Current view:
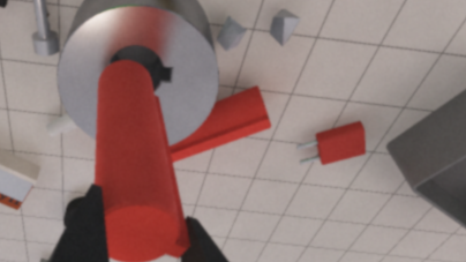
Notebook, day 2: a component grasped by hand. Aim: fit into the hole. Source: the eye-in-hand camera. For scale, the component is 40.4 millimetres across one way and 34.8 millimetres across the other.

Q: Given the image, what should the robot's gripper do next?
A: Tilt the component's tail end 5 degrees to the left and 6 degrees further from the camera, pivoting on its leading end. Turn it 27 degrees anticlockwise, as seen from its tail end. Move the component 6.1 mm to the right and 5.3 mm nearer to the camera. Then guide it straight in.
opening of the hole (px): (135, 72)
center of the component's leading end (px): (124, 85)
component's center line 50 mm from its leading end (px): (128, 126)
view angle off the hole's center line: 29 degrees
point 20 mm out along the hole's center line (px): (134, 89)
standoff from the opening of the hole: 8.4 mm
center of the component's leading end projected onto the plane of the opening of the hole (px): (125, 79)
